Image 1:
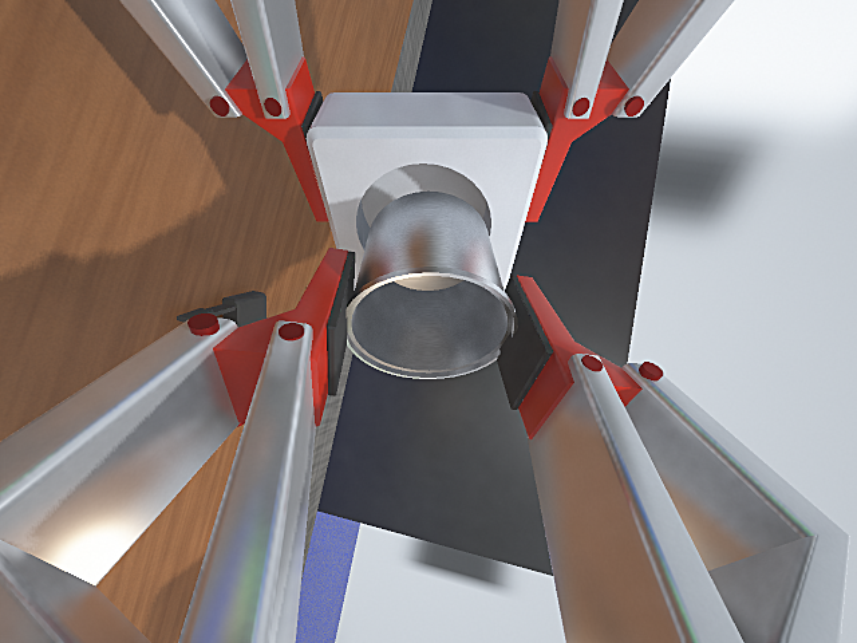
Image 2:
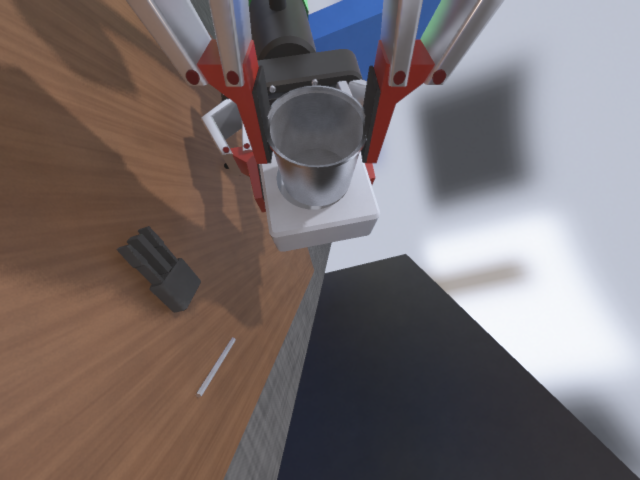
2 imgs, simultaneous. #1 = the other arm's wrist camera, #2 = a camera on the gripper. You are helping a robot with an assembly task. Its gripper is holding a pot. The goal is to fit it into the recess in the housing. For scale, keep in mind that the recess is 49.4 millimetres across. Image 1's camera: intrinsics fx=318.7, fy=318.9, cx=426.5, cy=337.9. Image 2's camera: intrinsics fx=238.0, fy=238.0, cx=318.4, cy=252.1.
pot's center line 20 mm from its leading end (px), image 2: (316, 153)
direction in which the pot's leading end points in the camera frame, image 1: [-0.01, -0.81, 0.59]
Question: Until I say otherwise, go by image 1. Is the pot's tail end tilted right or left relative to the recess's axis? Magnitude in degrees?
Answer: 0.4° right
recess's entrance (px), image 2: (313, 176)
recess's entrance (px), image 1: (423, 232)
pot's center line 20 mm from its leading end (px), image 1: (428, 287)
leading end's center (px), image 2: (316, 176)
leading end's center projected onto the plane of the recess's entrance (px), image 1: (428, 240)
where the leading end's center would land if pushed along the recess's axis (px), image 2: (317, 180)
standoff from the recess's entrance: 4.9 mm
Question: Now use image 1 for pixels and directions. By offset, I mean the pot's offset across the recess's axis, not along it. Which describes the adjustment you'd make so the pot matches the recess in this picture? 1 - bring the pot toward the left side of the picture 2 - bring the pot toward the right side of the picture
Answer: 1
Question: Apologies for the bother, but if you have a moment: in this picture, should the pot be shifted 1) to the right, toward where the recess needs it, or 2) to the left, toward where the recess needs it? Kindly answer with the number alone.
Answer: 2
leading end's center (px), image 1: (428, 248)
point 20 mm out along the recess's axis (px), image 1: (423, 269)
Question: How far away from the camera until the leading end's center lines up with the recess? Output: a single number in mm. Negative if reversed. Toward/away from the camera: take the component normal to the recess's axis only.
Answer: -3.4
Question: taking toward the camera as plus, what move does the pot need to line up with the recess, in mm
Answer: +3.4 mm
